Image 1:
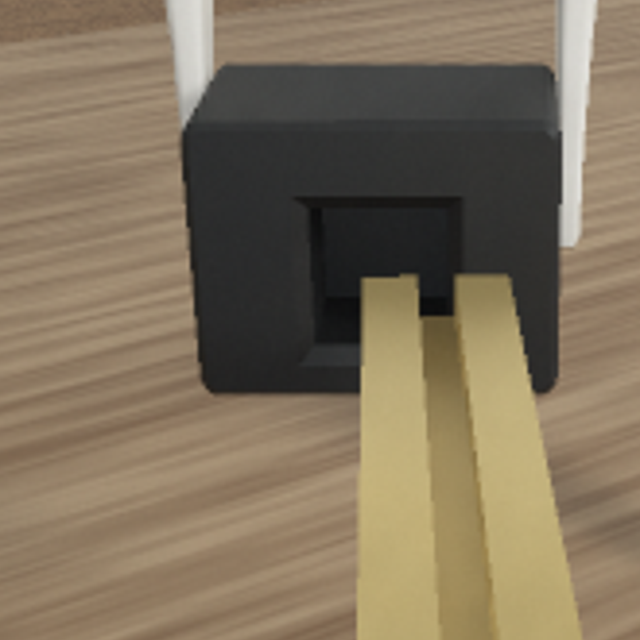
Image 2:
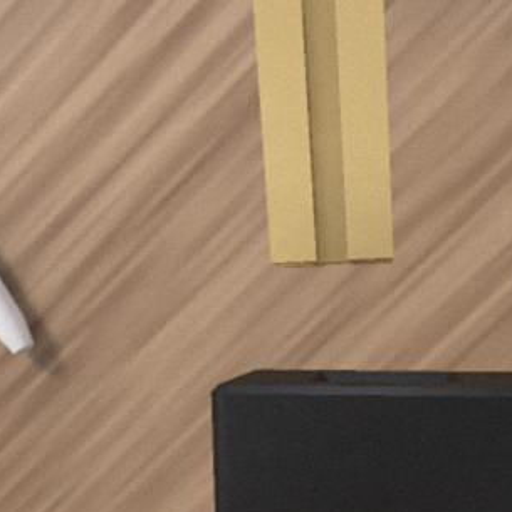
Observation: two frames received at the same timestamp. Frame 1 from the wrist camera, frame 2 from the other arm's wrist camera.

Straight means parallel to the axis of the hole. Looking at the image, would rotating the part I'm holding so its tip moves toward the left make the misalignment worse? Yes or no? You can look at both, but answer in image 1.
Yes

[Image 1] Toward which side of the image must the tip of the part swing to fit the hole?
Right

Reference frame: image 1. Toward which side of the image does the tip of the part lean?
Left

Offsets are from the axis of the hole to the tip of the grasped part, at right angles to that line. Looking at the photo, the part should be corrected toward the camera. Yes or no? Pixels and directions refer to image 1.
Yes

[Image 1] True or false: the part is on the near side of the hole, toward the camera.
False

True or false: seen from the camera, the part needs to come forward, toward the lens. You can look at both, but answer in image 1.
True

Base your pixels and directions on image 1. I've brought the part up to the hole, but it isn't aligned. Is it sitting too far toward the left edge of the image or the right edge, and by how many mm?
The right edge, 7.1 mm
